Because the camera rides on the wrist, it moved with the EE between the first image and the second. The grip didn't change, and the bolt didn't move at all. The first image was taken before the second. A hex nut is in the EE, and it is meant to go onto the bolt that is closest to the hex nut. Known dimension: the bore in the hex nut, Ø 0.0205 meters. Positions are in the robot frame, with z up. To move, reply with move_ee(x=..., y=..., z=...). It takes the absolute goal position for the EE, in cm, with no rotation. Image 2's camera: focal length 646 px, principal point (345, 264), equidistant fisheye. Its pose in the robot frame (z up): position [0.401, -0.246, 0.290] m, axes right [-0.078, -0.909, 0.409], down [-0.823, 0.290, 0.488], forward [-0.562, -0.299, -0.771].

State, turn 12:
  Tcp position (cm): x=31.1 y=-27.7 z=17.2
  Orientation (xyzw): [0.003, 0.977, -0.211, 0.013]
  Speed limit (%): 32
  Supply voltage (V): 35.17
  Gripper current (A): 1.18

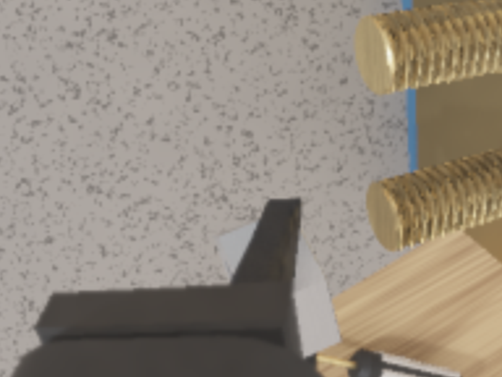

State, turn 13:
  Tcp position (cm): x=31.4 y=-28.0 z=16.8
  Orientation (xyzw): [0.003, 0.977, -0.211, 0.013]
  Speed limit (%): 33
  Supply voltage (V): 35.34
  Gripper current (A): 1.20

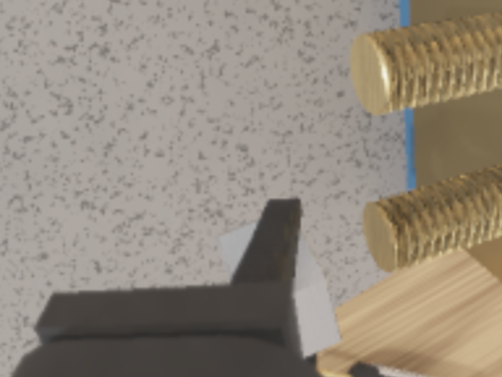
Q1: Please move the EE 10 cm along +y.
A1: move_ee(x=31.4, y=-18.0, z=16.8)
